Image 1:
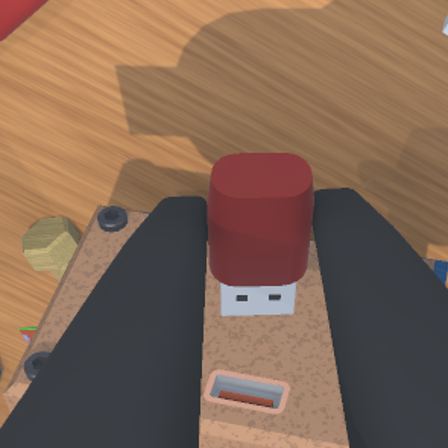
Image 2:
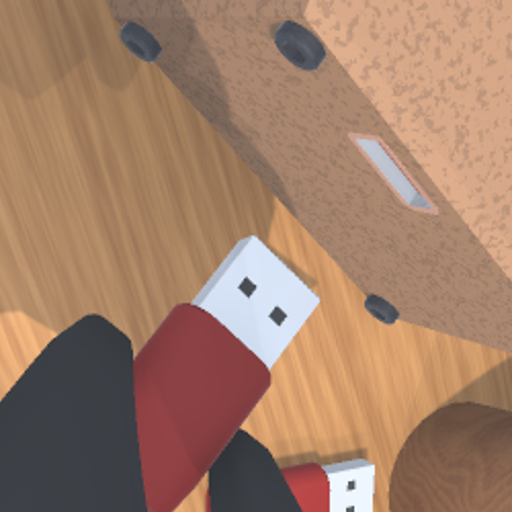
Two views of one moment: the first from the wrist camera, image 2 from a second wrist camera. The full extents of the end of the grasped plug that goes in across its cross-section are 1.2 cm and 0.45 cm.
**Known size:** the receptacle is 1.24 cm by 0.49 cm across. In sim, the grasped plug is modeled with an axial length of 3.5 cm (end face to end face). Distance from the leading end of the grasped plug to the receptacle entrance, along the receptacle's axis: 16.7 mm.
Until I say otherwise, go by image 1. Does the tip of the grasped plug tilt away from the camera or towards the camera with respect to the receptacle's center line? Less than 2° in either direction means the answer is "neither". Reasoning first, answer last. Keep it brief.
Tip at [257, 304]
30 mm back along its center line: [261, 195]
If it were straight, that would be at [250, 173]
The difference has a component of 21.0 px towards the camera
At about 4.86 px/mm, that's 21.0 / 4.86 = 4.3 mm
Its rear end leans asin(4.3 / 30) = 8° that way, so its tip points away from the camera
Final answer: Away
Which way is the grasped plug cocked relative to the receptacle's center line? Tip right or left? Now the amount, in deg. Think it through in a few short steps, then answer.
Tip at [257, 304]
30 mm back along its center line: [261, 195]
If it were straight, that would be at [250, 173]
The difference has a component of 9.3 px right
At about 6.99 px/mm, that's 9.3 / 6.99 = 1.3 mm
Its rear end leans asin(1.3 / 30) = 2° that way, so its tip points left
Final answer: Left, 2°
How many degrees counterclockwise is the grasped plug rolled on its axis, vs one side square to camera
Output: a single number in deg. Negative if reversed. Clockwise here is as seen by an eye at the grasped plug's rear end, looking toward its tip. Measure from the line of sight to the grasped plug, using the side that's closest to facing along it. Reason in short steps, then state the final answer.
Across its tip, its midline runs from [220, 305] to [292, 303]
Square to the camera, that would run from [220, 302] to [292, 305]
So it's rolled about 4° counterclockwise
Final answer: 4
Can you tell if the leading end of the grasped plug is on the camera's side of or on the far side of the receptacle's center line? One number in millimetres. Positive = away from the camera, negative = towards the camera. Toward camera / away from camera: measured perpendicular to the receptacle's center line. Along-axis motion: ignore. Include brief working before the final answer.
Image 1: tip at [257, 304], receptacle at [247, 391]
Image 2: tip at [280, 269], receptacle at [394, 173]
Let g be the gap along the axis, d the offset away from image 1's camera, and s the offset to the right in image 1
s ≈ 2.6 mm
In image 1 it looks 14.4 mm out along the axis: 0.57 g + 0.82 d - 0.01 s = 14.4
In image 2 it looks 17.4 mm out along the axis: 0.94 g + 0.34 d - 0.1 s = 17.4
Solving: g = 16.6 mm, d = 6.1 mm
Final answer: 6.1
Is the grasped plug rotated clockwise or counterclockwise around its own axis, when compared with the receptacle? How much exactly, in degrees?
Counterclockwise, 17°
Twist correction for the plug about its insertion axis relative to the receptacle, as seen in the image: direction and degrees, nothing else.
clockwise 17°
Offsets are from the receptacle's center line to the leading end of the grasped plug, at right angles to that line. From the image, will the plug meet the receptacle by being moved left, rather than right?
Yes
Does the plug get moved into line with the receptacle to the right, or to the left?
left
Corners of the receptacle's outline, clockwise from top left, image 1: [216, 374], [284, 386], [278, 409], [209, 396]
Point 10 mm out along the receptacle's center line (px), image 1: [244, 357]
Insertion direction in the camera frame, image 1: [0.00, 0.65, 0.76]
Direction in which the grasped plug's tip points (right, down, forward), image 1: [-0.06, 0.53, 0.84]
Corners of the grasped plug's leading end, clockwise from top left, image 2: [239, 239], [254, 233], [322, 299], [305, 303]
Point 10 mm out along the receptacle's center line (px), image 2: [346, 238]
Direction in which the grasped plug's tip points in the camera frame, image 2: [0.57, -0.79, 0.23]
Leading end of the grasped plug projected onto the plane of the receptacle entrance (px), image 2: [358, 165]
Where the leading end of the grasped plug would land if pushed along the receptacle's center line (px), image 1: [260, 363]
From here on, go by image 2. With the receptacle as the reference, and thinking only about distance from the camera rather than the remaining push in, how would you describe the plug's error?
Further from the camera than the target
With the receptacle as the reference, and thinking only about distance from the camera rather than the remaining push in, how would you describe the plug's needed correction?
Closer to the camera
